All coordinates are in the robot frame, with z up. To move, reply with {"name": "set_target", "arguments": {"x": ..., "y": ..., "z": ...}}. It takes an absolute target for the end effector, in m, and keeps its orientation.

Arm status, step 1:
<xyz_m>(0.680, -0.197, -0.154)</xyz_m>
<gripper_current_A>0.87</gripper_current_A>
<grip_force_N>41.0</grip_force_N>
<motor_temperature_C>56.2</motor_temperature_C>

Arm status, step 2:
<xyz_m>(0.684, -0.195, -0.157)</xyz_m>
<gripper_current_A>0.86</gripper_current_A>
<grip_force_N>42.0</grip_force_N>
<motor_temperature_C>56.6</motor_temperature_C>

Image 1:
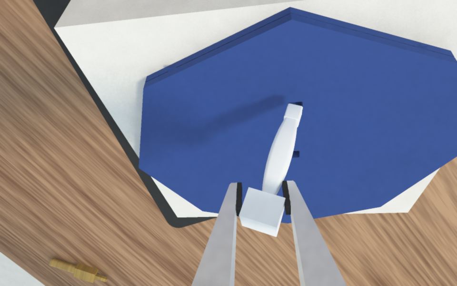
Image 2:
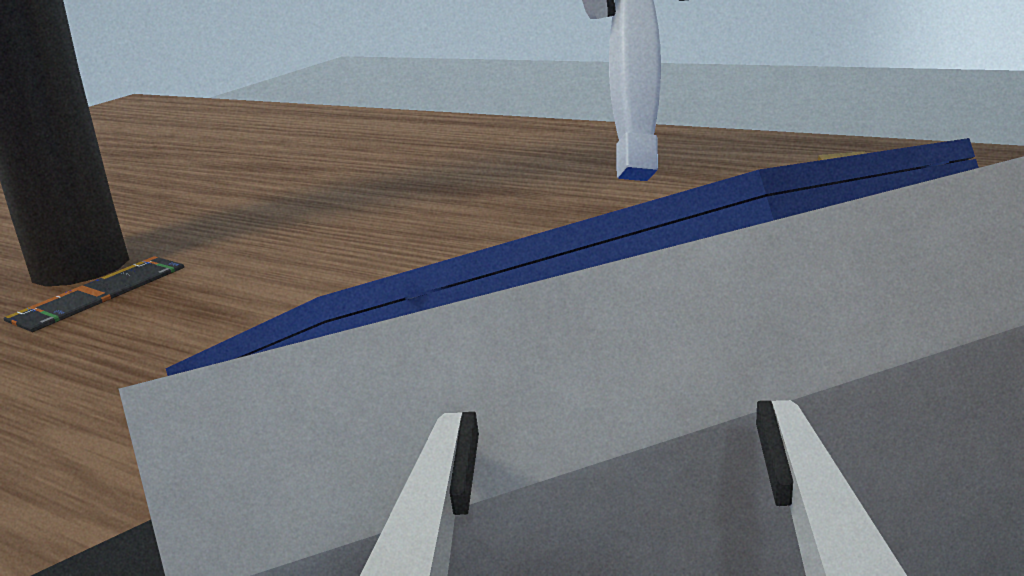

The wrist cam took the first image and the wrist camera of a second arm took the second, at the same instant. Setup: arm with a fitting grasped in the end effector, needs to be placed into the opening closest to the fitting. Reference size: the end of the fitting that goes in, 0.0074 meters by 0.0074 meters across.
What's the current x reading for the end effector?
0.684

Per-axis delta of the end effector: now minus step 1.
(0.004, 0.002, -0.003)
